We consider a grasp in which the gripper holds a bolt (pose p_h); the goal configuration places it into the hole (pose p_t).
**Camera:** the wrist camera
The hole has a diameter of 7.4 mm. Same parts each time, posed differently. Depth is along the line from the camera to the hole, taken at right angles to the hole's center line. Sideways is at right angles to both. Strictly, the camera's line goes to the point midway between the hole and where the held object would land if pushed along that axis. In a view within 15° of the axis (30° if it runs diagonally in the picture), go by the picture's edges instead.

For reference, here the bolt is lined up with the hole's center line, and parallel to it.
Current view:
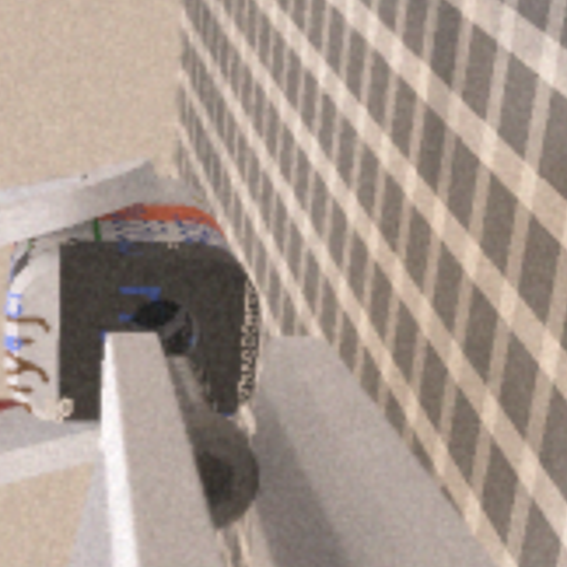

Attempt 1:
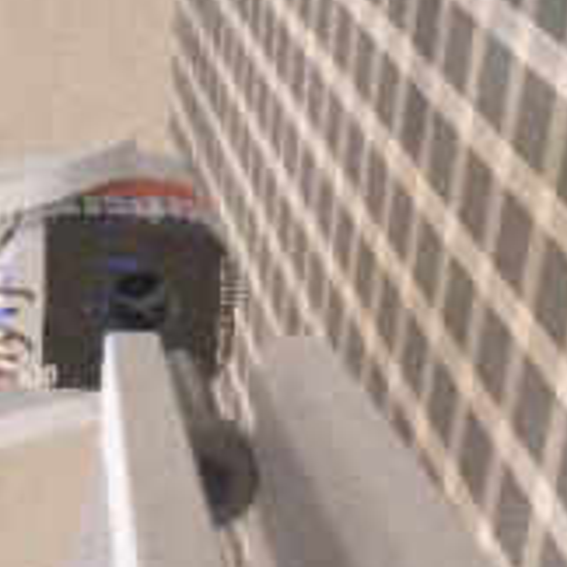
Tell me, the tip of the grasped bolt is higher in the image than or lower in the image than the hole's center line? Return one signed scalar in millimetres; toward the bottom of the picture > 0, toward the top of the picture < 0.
0
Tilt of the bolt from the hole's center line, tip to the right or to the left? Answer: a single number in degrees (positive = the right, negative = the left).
0
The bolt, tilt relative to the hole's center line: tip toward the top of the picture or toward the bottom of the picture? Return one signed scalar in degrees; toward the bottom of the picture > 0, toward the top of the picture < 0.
0
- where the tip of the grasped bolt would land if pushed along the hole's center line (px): (158, 305)

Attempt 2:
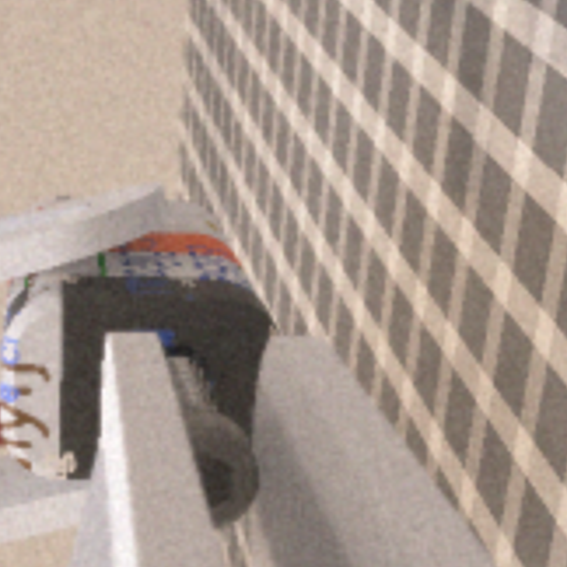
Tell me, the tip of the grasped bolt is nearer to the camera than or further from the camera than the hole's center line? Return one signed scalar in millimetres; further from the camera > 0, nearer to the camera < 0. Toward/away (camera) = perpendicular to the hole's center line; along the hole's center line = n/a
0
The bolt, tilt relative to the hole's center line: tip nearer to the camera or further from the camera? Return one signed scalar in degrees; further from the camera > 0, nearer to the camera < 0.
0
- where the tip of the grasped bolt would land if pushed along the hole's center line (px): (175, 380)

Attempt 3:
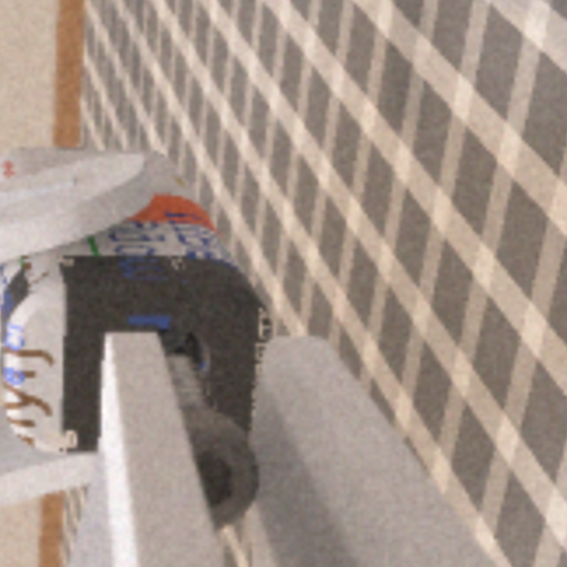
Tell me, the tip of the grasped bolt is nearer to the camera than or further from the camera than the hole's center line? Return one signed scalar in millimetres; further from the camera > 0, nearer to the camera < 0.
-2
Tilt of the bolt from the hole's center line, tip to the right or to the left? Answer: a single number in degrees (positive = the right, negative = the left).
2
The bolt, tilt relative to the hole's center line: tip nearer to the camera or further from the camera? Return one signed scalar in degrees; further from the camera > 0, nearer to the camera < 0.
7
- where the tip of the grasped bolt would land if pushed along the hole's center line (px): (161, 346)

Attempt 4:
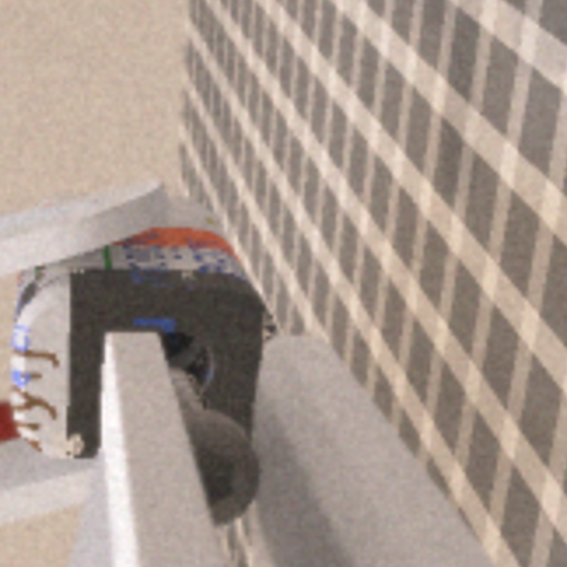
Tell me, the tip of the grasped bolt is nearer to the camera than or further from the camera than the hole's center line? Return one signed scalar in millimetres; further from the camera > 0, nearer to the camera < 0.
0
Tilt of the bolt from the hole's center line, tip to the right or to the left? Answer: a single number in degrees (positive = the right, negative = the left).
-2
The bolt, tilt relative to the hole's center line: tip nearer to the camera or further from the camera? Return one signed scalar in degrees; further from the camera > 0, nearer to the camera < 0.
3
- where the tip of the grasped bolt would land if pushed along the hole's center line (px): (164, 366)

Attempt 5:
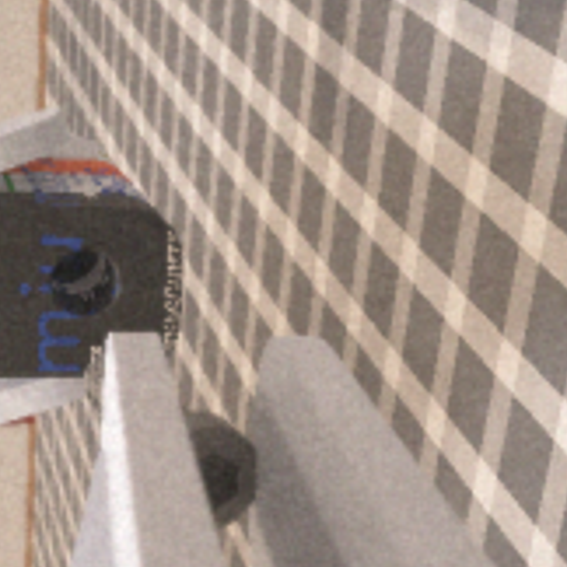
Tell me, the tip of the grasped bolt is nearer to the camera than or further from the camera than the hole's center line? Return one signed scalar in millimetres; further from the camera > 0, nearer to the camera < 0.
5
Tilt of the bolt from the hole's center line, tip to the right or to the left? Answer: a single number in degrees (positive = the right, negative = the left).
-7
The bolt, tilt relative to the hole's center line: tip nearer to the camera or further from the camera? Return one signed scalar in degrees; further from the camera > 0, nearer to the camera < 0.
-4
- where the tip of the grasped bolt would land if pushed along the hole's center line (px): (88, 331)

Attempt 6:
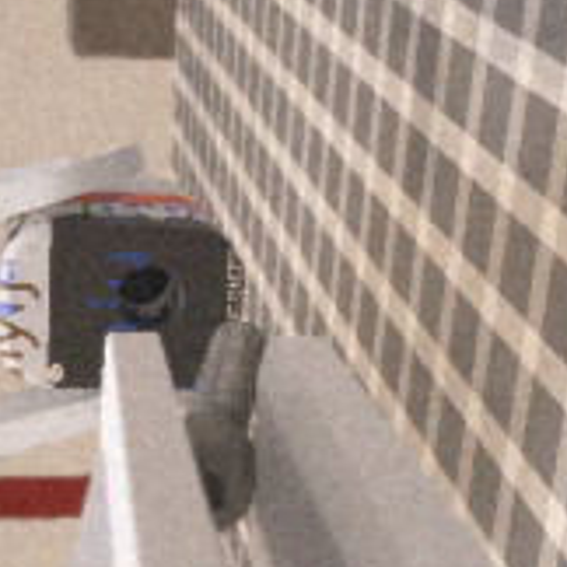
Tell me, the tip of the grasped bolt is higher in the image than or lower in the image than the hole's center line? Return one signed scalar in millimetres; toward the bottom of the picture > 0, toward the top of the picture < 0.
0
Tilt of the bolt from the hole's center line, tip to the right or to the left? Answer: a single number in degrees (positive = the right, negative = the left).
13
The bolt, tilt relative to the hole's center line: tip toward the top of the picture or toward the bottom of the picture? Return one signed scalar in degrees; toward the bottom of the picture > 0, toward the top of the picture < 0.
-12
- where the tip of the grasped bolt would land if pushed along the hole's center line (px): (211, 297)

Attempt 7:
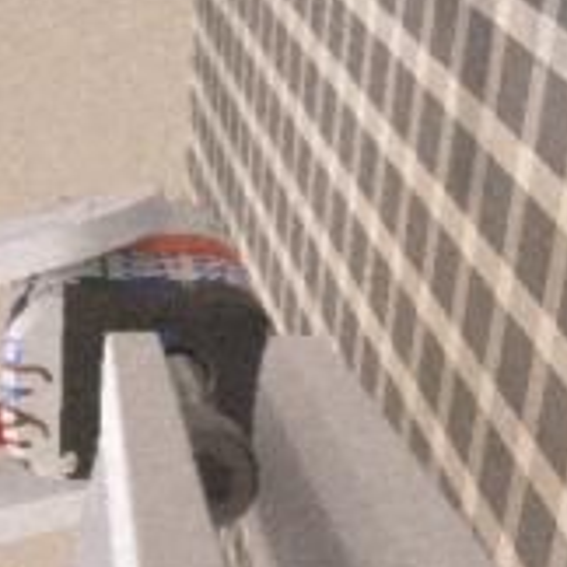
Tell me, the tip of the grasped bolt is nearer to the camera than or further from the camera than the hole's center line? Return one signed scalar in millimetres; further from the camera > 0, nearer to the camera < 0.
-1
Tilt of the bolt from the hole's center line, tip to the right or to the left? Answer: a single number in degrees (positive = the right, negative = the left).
0
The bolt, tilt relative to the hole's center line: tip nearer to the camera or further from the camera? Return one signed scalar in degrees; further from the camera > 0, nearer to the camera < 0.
0
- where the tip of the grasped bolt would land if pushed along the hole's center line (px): (174, 375)
